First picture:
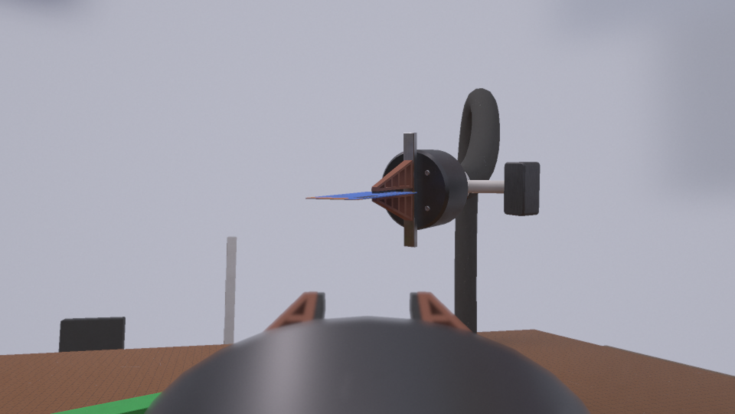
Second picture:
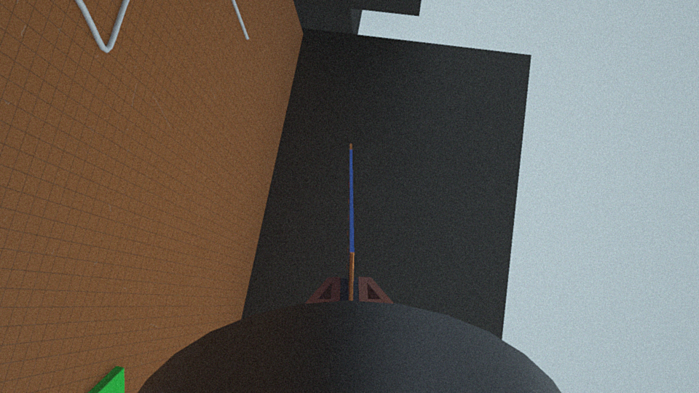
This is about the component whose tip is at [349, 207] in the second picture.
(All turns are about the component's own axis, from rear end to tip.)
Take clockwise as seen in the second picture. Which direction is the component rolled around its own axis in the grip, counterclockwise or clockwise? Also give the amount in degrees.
1.2° clockwise
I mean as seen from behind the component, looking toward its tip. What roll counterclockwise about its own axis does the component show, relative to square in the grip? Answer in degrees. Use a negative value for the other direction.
-1.2
